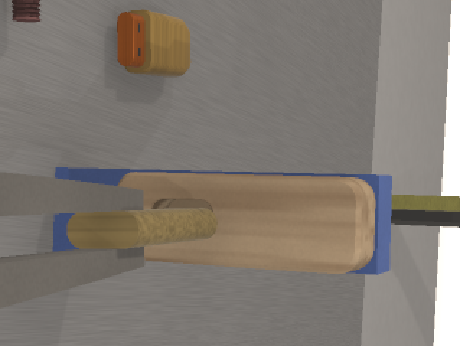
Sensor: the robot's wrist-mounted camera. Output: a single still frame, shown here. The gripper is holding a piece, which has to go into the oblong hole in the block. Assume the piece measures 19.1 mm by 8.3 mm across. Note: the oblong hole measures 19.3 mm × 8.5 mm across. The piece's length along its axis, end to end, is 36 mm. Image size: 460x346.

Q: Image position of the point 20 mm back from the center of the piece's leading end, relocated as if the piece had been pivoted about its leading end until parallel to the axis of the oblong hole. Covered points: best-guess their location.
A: (142, 227)

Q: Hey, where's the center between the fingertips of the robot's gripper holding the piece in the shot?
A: (129, 228)

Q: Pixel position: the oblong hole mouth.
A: (180, 215)

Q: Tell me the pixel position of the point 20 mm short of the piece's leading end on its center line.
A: (142, 227)

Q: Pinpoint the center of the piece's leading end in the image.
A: (185, 223)

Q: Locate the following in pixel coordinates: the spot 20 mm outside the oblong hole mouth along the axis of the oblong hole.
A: (139, 217)

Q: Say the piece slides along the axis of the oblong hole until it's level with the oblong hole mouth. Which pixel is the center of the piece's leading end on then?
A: (194, 223)

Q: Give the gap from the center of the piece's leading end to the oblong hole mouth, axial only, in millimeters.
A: 4.8

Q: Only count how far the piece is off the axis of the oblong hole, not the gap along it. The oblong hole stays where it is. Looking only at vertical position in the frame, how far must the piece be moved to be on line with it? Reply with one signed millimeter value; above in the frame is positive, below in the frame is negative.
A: +2.4 mm

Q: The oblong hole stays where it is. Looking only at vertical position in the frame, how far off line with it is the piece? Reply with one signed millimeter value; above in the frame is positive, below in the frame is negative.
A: -2.4 mm

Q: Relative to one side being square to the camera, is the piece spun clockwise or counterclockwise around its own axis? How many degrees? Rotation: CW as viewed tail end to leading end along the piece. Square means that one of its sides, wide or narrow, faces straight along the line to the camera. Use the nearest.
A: 3.2° clockwise

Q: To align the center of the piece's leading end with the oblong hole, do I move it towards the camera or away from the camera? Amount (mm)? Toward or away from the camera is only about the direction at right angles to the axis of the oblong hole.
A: 3.9 mm away

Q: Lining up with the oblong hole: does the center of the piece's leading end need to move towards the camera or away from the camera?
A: Away
